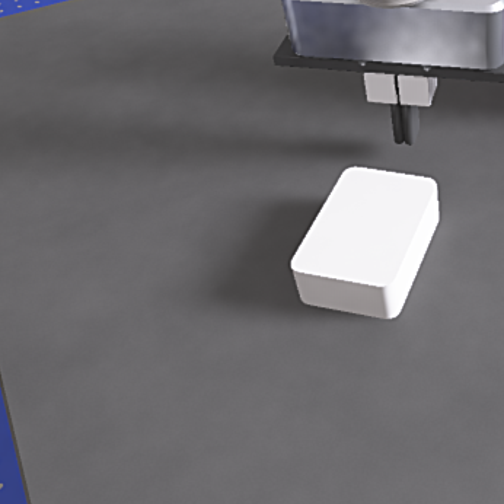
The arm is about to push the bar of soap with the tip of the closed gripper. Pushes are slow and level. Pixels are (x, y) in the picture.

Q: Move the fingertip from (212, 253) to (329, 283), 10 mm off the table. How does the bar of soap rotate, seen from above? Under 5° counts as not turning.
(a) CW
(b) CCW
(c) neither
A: b
